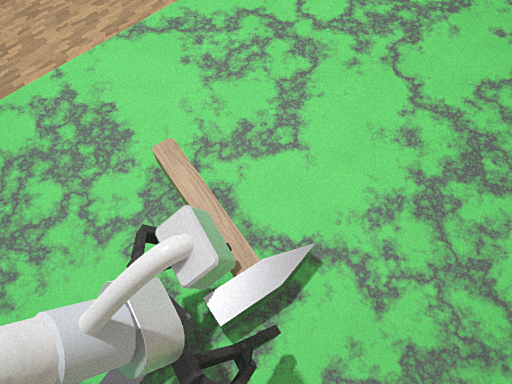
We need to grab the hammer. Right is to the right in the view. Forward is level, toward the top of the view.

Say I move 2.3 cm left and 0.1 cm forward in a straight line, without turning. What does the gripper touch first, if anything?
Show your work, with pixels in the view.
Path of the gripper's tip: (249, 288) to (224, 287)
Height above the table: 4.5 cm to 4.5 cm
Nothing is in the way.
Answer: Nothing
